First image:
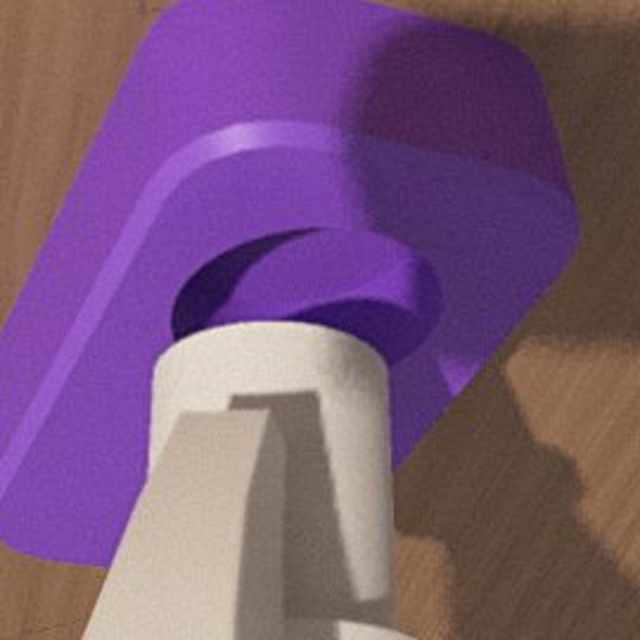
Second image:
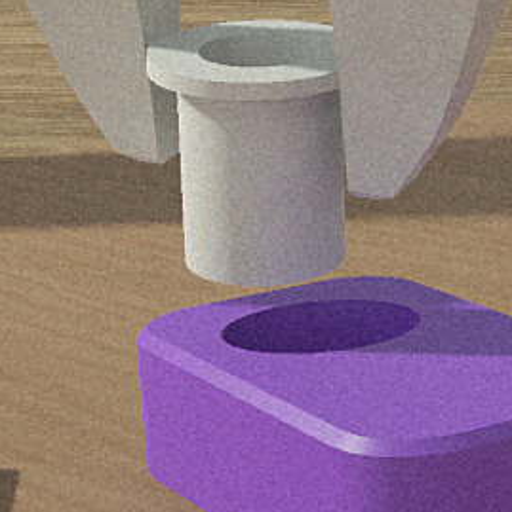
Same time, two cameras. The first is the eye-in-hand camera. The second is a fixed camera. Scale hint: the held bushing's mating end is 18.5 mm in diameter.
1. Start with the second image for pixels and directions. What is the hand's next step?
Tilt the held bushing's tail end 2° to the left and 9° away from the viewer, pivoting on its leading end. Move the held bushing 5.8 mm to the right. Then guide it straight in.
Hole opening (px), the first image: (307, 314)
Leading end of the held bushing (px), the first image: (271, 377)
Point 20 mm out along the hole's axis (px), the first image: (332, 524)
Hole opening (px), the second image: (321, 325)
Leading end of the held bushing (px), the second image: (265, 255)
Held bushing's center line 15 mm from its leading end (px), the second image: (261, 135)
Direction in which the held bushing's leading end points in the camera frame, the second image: [-0.02, 0.95, 0.32]
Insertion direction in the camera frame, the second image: [0.05, 0.98, 0.19]
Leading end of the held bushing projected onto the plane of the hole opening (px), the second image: (271, 329)
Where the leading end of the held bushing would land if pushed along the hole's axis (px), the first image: (262, 287)
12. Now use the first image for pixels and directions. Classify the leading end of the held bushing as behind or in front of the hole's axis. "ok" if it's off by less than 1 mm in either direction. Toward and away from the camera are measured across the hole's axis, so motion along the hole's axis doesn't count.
In front
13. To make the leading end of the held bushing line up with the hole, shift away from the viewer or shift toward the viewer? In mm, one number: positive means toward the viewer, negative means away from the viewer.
-4.6
